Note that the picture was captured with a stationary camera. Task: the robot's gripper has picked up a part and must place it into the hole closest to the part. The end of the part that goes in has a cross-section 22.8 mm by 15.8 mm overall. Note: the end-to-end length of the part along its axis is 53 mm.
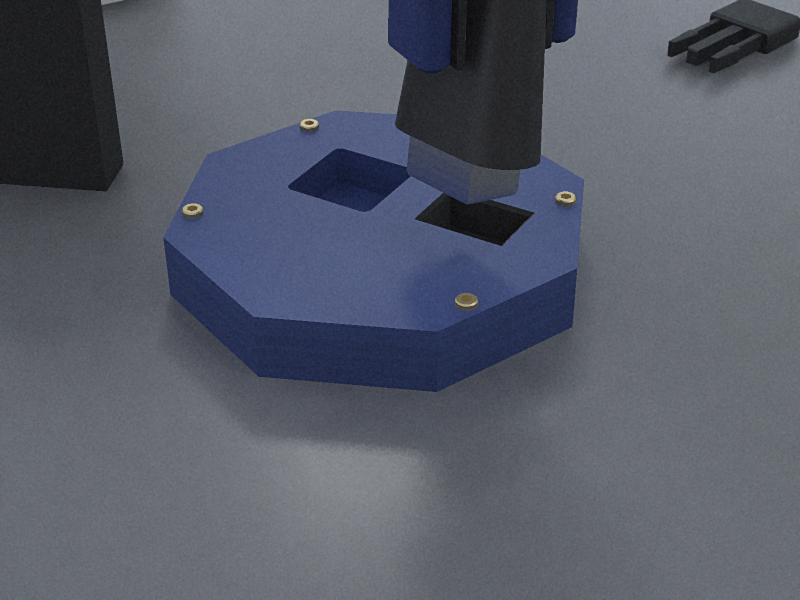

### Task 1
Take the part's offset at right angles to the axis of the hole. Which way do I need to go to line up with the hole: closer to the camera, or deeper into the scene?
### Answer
Deeper into the scene.
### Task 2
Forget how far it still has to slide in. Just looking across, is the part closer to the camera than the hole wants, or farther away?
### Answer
closer
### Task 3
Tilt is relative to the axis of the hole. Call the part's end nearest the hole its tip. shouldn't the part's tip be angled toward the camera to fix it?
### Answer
no
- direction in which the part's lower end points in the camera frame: [-0.10, 0.90, 0.42]
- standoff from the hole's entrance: 16.0 mm
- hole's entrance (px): (474, 215)
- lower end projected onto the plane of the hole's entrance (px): (459, 241)
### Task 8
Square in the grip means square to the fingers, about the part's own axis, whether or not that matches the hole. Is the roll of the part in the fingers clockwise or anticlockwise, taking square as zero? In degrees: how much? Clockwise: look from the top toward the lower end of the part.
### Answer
anticlockwise, 10°
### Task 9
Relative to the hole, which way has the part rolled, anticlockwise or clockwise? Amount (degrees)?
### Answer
clockwise, 21°
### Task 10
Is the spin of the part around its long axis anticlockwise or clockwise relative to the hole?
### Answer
clockwise
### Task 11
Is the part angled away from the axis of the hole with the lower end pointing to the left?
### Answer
yes
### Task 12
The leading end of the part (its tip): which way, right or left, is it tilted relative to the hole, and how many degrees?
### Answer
Left, 5°
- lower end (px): (461, 185)
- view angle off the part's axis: 71°
